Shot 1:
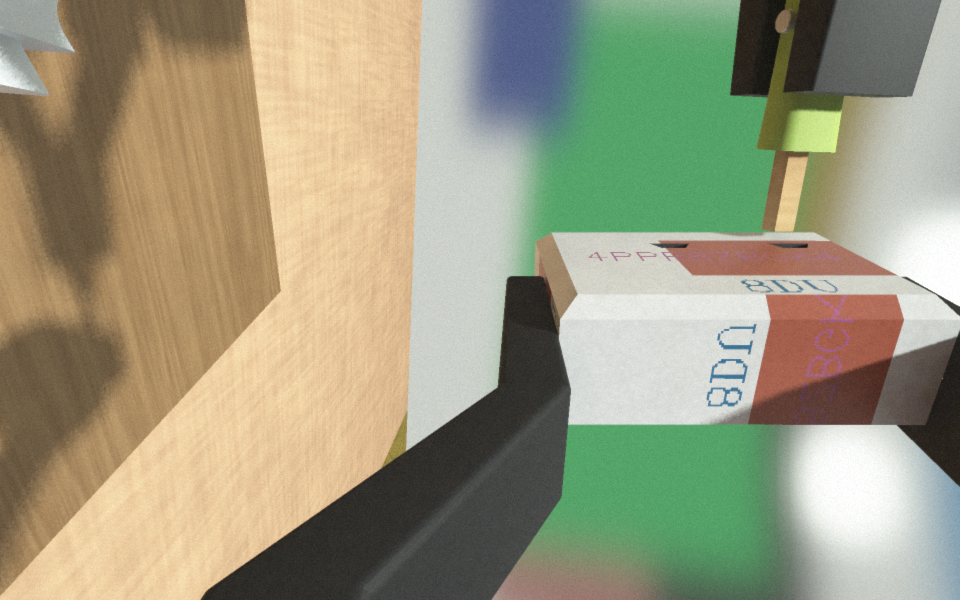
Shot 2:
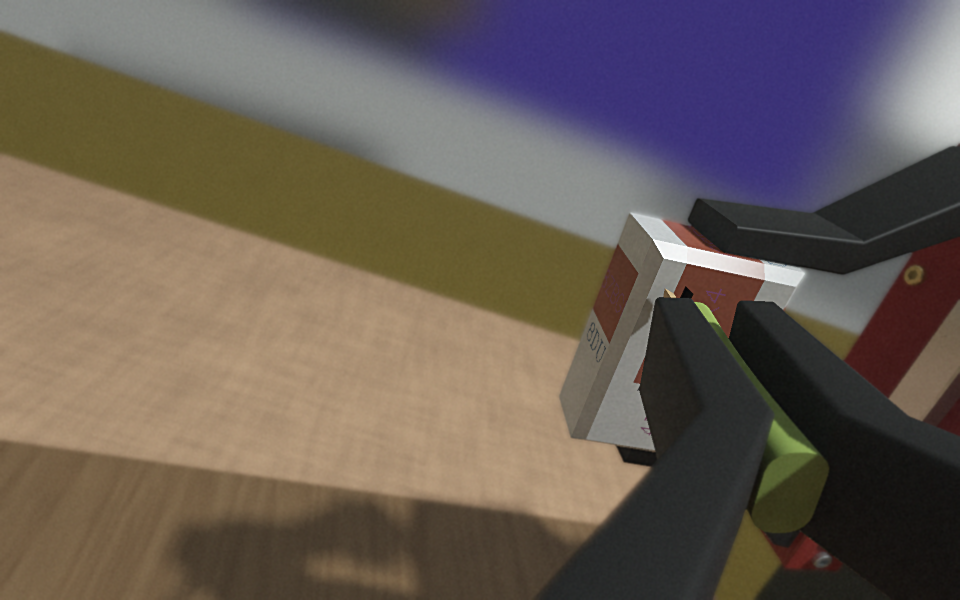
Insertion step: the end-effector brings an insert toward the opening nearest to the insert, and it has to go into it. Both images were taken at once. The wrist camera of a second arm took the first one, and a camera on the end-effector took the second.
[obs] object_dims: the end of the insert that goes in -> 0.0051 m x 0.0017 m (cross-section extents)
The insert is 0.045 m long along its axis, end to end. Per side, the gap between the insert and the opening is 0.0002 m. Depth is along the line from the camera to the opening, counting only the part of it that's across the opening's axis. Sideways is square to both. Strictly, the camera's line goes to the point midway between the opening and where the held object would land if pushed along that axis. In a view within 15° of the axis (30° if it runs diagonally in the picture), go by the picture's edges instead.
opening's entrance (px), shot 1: (791, 245)
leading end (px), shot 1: (779, 230)
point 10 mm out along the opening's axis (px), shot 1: (807, 175)
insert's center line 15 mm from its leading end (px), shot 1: (800, 124)
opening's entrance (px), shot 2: (684, 301)
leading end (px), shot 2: (666, 301)
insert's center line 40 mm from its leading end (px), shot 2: (766, 458)
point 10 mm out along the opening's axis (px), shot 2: (707, 331)
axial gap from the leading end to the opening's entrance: 1.2 mm
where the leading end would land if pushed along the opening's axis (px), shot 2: (664, 298)
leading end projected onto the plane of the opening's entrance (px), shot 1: (778, 238)
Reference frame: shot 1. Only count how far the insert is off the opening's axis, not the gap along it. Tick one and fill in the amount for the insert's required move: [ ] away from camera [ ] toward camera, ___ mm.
Toward camera, 3.2 mm
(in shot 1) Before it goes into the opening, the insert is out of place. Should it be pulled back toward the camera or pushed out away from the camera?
Pulled back
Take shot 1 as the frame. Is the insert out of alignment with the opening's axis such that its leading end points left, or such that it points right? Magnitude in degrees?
right, 1°
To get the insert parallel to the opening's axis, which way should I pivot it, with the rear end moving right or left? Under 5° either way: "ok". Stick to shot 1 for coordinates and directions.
ok
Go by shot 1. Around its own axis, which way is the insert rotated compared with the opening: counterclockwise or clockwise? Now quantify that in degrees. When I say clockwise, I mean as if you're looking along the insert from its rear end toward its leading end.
counterclockwise, 12°
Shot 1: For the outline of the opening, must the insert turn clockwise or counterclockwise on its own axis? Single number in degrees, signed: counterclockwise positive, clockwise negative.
-12
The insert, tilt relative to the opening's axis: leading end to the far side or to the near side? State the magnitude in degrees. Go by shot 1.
near side, 6°
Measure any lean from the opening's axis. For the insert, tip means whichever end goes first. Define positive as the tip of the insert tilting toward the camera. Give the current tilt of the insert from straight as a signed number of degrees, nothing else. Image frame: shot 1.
6
